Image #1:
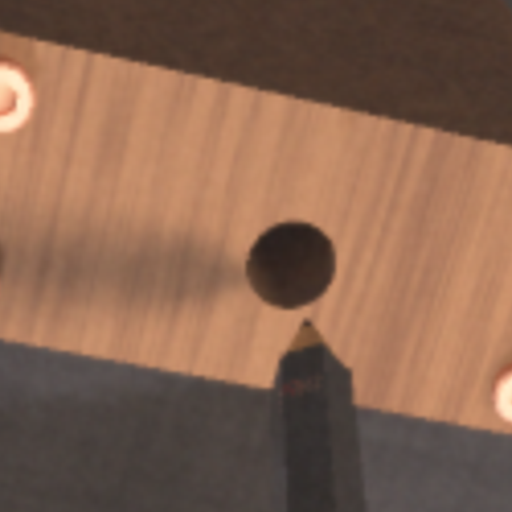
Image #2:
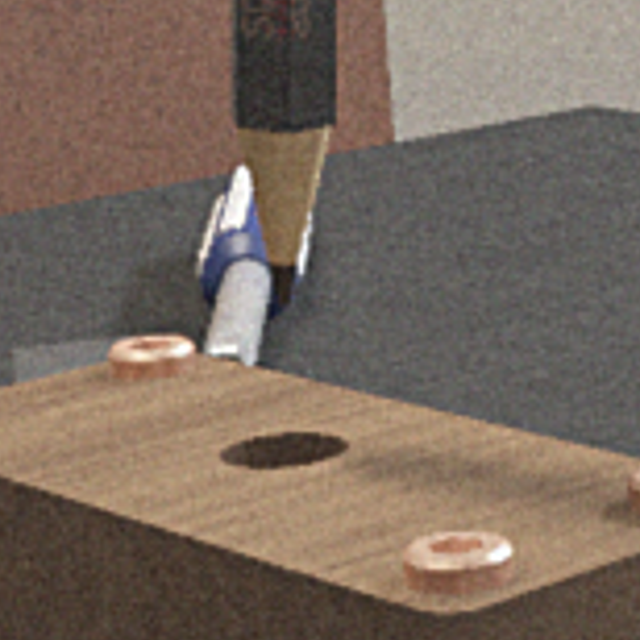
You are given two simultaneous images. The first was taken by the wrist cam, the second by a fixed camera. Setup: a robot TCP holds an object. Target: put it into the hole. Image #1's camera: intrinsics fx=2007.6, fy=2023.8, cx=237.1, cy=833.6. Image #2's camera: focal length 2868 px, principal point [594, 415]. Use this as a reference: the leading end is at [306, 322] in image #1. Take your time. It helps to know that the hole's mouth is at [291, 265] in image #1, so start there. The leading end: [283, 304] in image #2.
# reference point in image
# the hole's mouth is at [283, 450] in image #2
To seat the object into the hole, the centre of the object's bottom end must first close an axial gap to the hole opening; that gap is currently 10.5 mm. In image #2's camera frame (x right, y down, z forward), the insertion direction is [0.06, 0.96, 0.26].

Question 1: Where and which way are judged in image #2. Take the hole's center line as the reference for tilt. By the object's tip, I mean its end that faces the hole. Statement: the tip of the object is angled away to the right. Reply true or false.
false
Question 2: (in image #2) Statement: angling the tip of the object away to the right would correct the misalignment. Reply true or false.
true
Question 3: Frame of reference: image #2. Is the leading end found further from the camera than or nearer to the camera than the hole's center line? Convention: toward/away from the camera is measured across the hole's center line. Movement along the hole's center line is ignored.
Further
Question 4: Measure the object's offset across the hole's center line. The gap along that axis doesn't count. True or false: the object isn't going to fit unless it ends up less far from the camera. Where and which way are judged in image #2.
True
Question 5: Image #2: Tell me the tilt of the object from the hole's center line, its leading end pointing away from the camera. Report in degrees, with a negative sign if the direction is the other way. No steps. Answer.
5.7
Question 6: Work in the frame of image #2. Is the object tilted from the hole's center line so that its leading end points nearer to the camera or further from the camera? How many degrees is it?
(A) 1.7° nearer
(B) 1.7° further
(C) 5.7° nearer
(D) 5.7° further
D
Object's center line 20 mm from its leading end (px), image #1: [312, 410]
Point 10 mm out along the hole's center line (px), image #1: [306, 306]
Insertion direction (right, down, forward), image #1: [-0.12, -0.62, 0.77]
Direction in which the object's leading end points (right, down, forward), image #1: [0.00, -0.60, 0.80]
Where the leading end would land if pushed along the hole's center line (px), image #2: [296, 444]
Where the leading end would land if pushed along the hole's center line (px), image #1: [291, 279]
